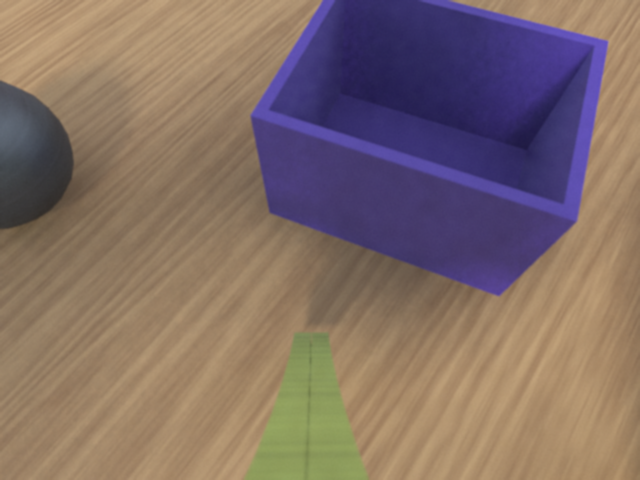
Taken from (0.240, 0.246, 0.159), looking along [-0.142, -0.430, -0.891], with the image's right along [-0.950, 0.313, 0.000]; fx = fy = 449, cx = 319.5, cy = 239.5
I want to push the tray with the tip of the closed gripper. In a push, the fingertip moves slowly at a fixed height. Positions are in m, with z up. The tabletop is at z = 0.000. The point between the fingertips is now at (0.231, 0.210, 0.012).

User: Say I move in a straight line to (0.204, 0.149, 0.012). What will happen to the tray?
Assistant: It slides, and turns clockwise by about 20° (seen from above).
